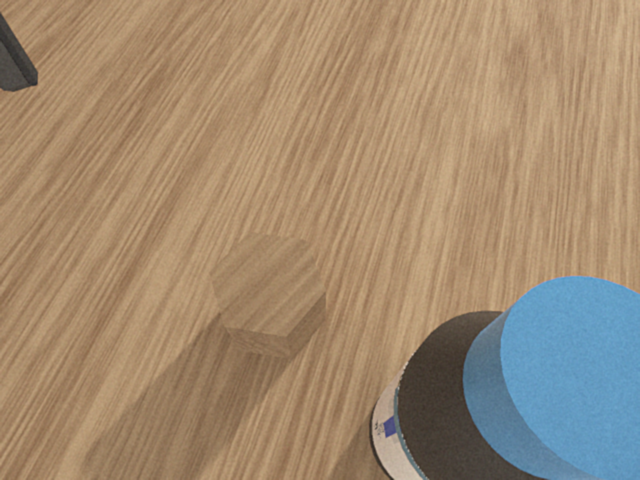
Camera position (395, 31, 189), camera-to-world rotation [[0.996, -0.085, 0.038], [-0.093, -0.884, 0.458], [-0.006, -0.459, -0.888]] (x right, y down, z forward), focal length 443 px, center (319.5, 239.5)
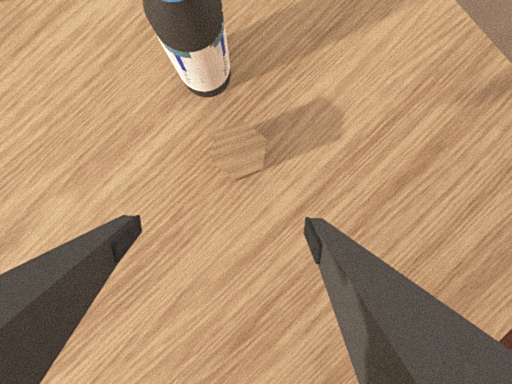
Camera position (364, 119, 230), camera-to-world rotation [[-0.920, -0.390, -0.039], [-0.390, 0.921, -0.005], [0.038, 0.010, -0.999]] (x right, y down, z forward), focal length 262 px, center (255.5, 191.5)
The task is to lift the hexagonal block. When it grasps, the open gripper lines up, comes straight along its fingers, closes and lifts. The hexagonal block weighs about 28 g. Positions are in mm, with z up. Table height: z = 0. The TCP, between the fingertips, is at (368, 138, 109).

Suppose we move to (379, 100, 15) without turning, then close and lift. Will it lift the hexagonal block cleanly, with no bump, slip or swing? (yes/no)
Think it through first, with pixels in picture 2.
Open fingertips: (193, 160) and (284, 162)
Their height above the table: 15 mm
Way in: clear.
The fingers overlap it by 24 mm from their tips.
Width at the pads: 39 mm
Once gripped, the pads press on it head-on.
Weight: about 28 g
Center of mass: (239, 153)
The pads can hold that.
Answer: yes

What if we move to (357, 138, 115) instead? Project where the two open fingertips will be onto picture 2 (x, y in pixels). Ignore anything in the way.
(158, 234) and (328, 236)

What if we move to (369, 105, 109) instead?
(167, 156) and (329, 159)
